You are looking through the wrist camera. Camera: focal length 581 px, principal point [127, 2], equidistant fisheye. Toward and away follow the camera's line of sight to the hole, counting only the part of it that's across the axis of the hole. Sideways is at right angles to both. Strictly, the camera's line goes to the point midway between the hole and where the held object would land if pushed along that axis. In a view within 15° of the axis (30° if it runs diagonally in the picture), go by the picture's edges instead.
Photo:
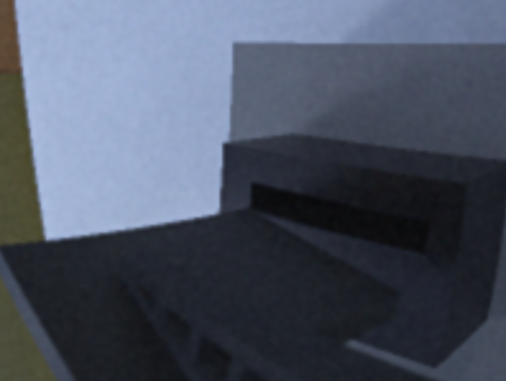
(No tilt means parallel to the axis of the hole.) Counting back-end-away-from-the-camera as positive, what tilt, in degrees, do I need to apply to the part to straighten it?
-9 degrees

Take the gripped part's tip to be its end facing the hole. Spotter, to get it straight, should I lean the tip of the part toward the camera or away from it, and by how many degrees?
Away from the camera, 9°

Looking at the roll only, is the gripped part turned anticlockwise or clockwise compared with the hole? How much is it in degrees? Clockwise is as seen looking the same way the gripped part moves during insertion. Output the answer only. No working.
clockwise, 7°

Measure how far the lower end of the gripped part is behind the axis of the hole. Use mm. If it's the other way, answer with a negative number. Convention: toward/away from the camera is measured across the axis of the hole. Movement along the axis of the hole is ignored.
-0.4

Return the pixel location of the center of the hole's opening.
[330, 217]

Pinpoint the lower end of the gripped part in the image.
[314, 257]

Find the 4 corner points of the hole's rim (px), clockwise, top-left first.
[252, 183], [428, 222], [424, 255], [250, 210]

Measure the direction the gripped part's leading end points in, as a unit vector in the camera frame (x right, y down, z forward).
[0.90, 0.03, 0.43]

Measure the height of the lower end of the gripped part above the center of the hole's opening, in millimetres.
10.6 mm

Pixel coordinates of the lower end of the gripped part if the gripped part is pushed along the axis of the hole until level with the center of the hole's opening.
[341, 247]
